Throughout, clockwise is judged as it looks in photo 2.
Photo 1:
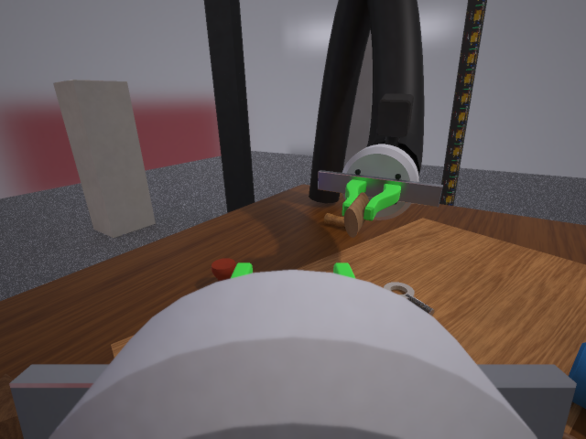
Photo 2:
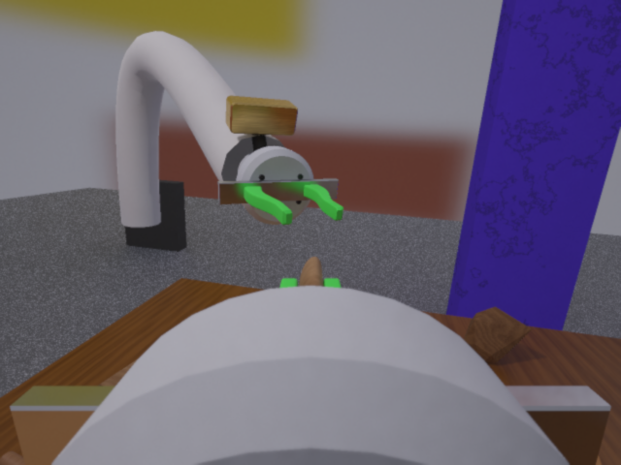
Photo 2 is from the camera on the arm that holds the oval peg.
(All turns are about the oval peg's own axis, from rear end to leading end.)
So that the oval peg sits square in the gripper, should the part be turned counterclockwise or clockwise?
Counterclockwise
